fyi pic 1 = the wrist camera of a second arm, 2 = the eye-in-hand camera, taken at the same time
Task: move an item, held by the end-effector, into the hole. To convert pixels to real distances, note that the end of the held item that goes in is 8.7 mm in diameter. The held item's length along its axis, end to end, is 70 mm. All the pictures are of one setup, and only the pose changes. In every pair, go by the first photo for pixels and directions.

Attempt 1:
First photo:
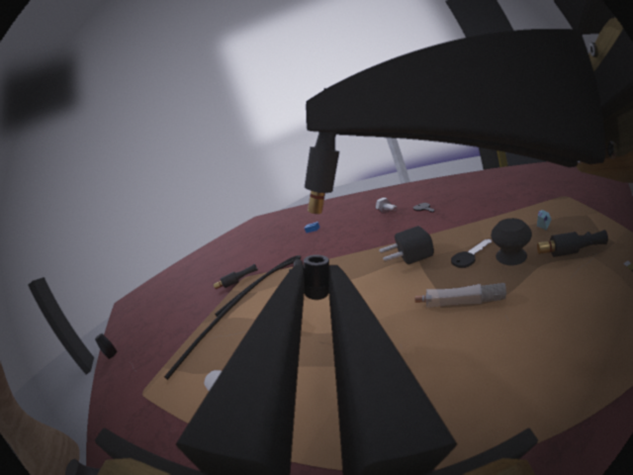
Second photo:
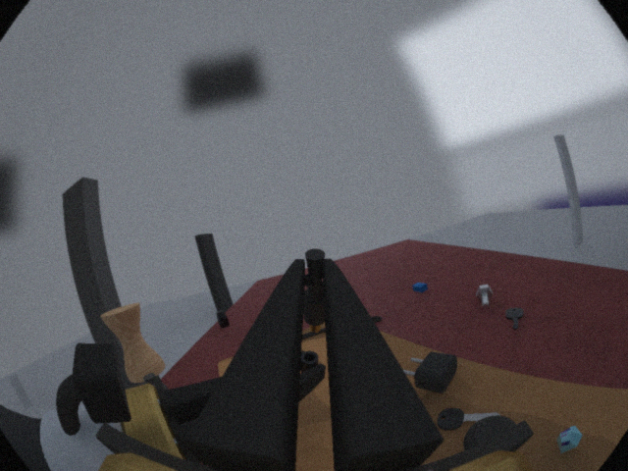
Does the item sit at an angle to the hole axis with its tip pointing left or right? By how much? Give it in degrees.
left, 8.5°
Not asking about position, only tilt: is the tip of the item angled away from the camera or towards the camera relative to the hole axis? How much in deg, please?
away, 8.3°
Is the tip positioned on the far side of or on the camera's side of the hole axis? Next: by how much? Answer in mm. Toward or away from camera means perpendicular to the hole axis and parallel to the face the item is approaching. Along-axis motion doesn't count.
far side, 7.6 mm
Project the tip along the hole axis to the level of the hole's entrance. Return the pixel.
[315, 254]
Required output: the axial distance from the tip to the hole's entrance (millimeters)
27.1 mm

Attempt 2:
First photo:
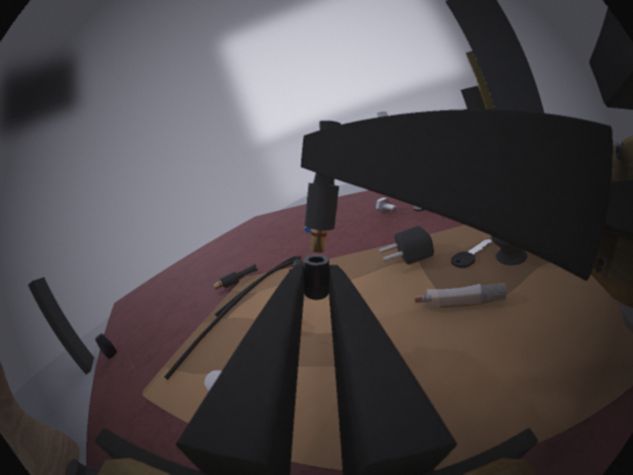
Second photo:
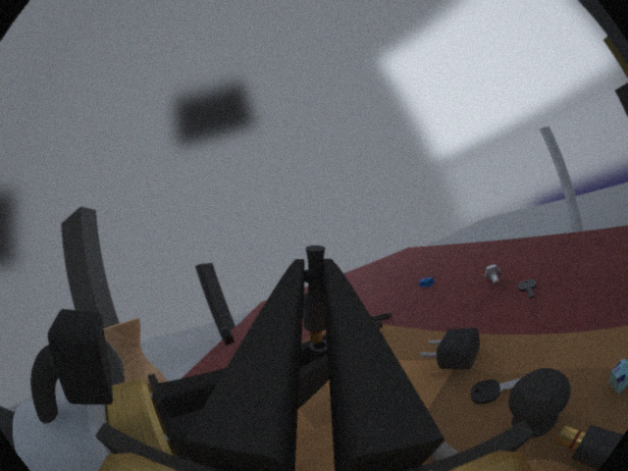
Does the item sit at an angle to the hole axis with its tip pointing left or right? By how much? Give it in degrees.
left, 5.5°
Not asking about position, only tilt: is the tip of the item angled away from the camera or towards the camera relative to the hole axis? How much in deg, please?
towards, 1.0°
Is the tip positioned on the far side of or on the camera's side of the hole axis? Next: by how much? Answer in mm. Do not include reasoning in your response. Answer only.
camera's side, 3.7 mm
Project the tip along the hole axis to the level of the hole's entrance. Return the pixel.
[317, 262]
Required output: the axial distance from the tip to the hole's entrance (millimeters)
7.3 mm

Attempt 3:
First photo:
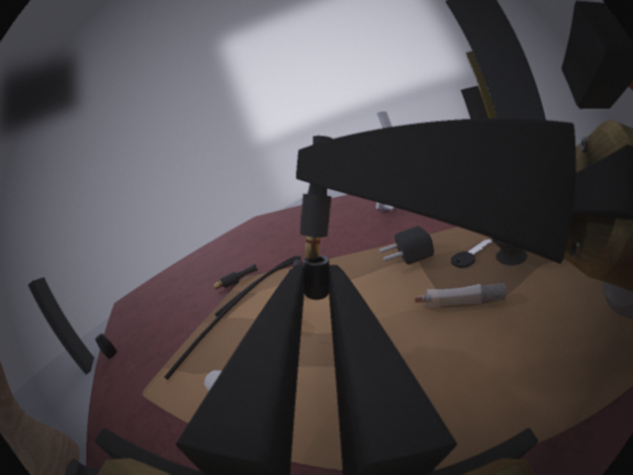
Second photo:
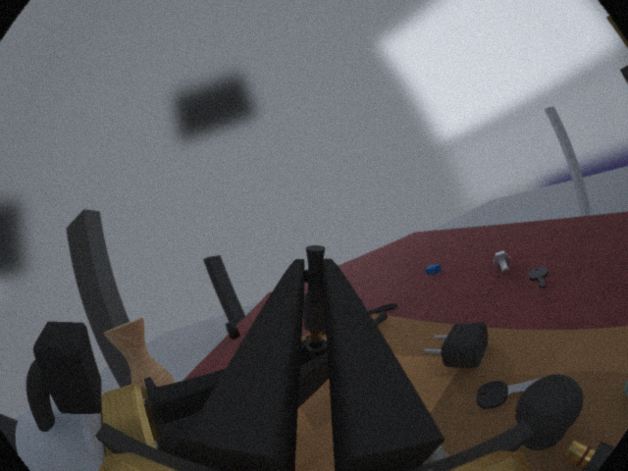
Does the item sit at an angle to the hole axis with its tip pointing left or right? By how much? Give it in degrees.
left, 5.3°
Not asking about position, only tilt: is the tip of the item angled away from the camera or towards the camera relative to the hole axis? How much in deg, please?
towards, 5.2°
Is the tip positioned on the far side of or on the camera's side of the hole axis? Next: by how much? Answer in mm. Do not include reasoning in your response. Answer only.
far side, 2.5 mm
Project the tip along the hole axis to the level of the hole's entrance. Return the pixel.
[311, 257]
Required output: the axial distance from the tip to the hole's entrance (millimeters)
0.7 mm

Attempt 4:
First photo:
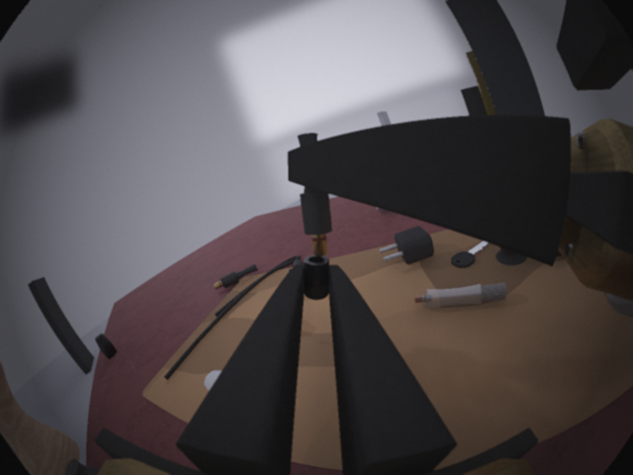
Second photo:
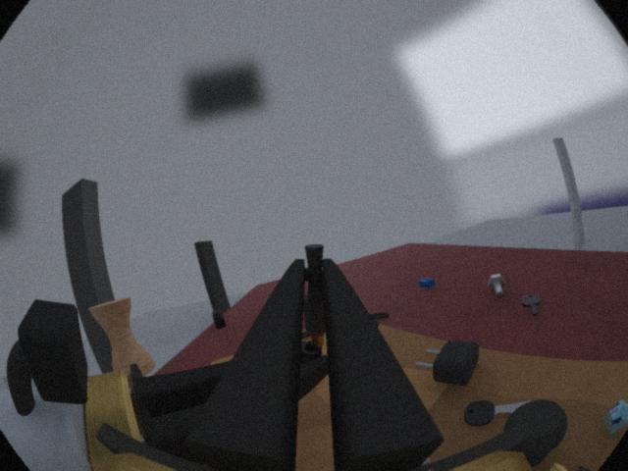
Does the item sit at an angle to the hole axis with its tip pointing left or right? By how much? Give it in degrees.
right, 6.4°
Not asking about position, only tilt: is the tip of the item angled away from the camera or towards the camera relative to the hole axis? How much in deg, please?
towards, 3.5°
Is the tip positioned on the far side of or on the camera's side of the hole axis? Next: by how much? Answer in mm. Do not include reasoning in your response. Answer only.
far side, 3.6 mm
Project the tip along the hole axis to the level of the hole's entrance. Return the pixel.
[320, 257]
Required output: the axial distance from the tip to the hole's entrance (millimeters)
2.1 mm

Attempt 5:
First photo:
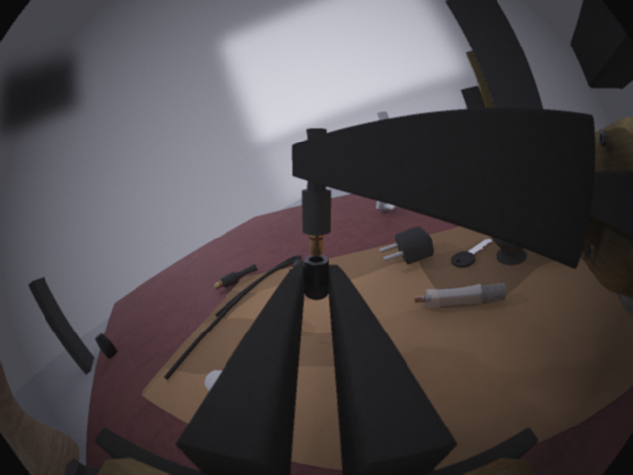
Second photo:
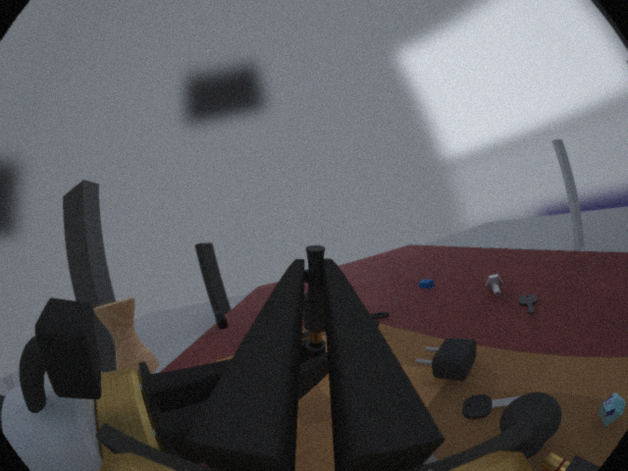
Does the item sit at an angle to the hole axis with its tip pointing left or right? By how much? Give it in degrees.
0.0°
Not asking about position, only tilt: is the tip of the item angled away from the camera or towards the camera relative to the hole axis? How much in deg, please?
0.0°
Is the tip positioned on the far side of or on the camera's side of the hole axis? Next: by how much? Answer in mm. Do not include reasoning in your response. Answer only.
0.0 mm
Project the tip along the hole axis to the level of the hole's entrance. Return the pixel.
[316, 259]
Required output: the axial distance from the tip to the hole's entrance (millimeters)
3.7 mm

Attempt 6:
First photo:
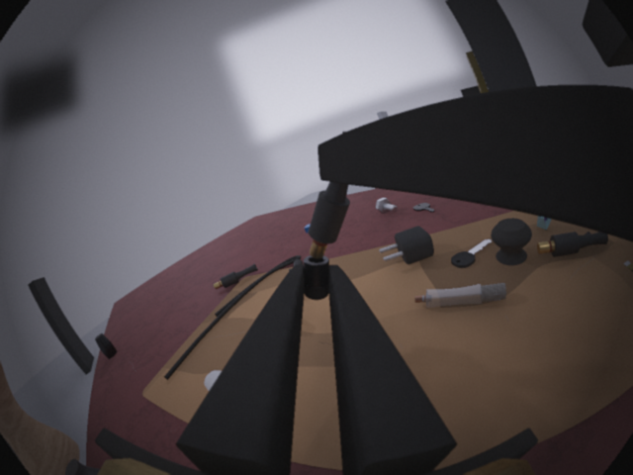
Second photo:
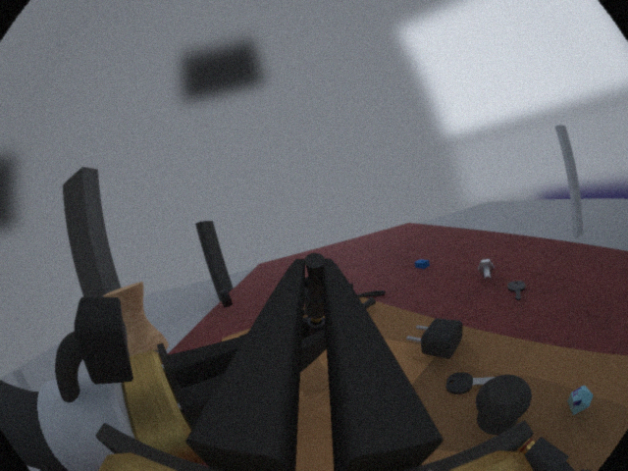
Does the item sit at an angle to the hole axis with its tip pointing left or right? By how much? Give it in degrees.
left, 14.4°
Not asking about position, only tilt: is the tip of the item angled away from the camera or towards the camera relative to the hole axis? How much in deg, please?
away, 15.4°
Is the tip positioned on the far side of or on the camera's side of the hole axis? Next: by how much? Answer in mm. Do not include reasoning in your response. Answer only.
0.0 mm
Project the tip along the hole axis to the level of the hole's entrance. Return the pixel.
[316, 259]
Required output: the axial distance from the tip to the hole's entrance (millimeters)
3.3 mm
